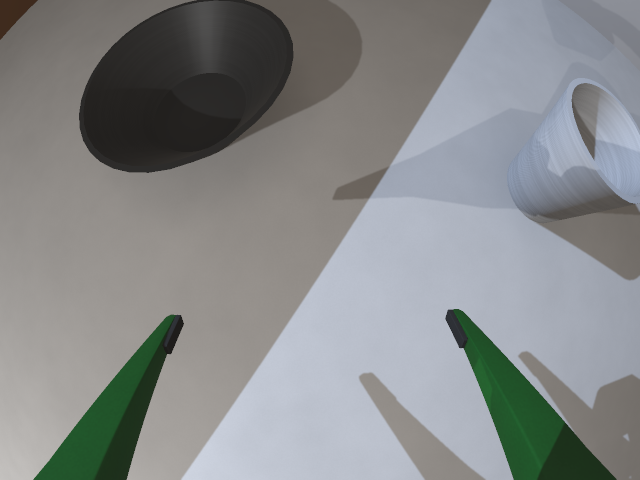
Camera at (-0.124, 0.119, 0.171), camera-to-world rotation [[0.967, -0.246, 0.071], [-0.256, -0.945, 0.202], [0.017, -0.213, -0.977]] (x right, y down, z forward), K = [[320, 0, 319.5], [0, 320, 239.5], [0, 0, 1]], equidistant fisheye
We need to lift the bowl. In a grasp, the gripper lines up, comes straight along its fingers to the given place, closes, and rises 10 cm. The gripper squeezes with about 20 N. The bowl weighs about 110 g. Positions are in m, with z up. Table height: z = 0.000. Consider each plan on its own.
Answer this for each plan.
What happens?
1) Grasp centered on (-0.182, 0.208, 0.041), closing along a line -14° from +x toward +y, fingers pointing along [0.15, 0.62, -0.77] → It slips out as the fingers close.
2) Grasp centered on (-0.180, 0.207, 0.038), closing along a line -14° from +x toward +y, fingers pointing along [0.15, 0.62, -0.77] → It slips out as the fingers close.
